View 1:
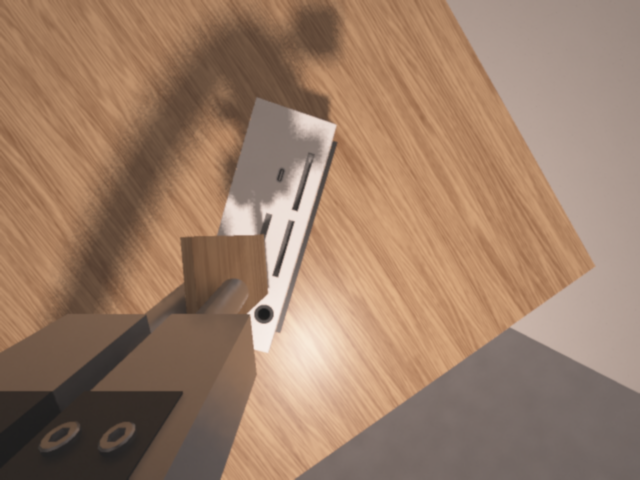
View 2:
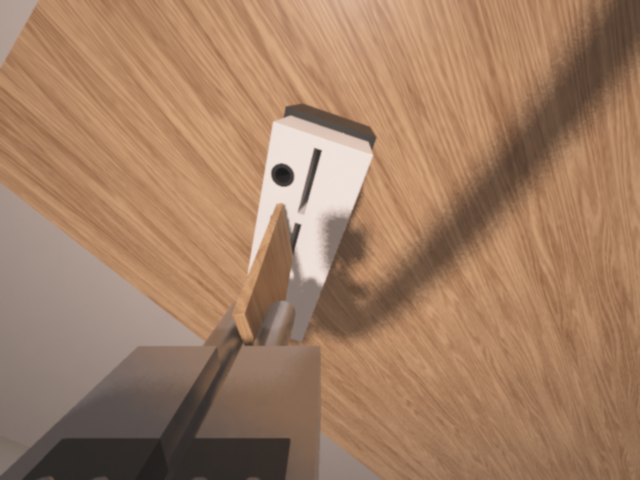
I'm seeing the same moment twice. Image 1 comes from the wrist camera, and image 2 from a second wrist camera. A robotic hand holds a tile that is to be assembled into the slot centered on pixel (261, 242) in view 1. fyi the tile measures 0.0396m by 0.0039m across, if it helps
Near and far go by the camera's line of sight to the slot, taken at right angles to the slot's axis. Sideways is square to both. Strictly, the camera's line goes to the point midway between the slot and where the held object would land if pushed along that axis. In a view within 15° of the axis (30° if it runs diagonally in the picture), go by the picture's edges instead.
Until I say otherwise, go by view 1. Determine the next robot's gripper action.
Swing the tile's tail end 5° to the right, pivoting on its leading end. Twist it 21° clockwise, as seen from its tail end. Shift the tile 2.0 mm to the left and 14.6 mm toward the top of the picture. Then push it straight in.
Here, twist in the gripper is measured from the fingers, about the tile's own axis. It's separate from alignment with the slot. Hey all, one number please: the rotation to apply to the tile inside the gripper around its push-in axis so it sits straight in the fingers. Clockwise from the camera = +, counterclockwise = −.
4°
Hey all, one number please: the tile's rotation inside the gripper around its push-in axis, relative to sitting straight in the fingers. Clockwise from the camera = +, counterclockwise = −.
-4°
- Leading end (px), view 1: (263, 264)
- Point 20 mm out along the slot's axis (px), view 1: (254, 244)
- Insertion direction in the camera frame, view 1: [-0.07, -0.06, 1.00]
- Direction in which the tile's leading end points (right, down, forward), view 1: [0.02, -0.03, 1.00]
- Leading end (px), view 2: (285, 232)
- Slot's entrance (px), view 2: (291, 248)
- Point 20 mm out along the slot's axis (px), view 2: (284, 266)
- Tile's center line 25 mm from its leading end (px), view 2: (279, 255)
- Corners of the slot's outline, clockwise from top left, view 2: (294, 222), (301, 224), (288, 272), (282, 270)
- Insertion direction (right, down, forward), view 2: [0.07, -0.50, 0.86]
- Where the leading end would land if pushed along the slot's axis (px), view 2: (286, 229)
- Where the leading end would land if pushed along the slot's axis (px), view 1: (264, 263)
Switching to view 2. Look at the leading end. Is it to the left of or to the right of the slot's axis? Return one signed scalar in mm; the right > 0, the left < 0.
-7.8
